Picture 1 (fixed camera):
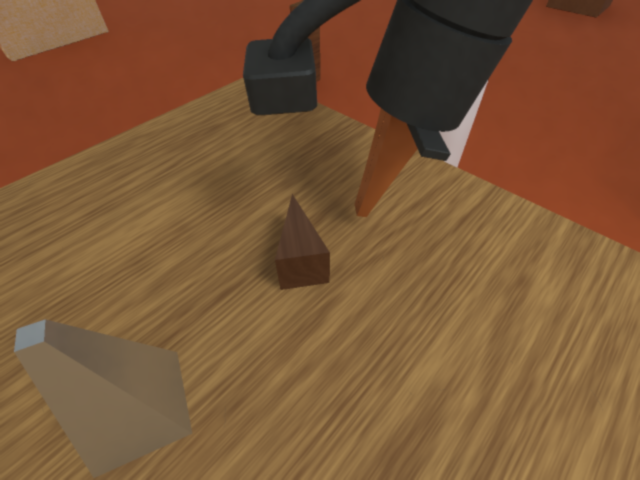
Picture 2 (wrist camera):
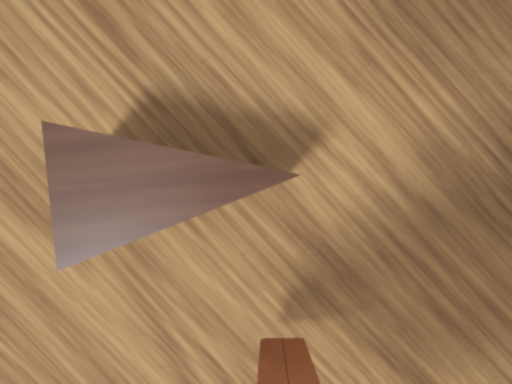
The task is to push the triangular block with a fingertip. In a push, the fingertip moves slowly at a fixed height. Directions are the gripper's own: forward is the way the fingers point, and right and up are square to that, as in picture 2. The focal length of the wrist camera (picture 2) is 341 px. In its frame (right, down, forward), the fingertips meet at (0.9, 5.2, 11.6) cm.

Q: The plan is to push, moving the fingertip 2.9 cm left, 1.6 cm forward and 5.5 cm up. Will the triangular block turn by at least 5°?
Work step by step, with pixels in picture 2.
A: The push goes from (281, 346) to (192, 177).
In picture 2, it goes mostly up.
The center of mass is at (155, 187).
The push's line passes right of the center of mass.
Pushing up, right of the center of mass, turns it counterclockwise.
Answer: Yes
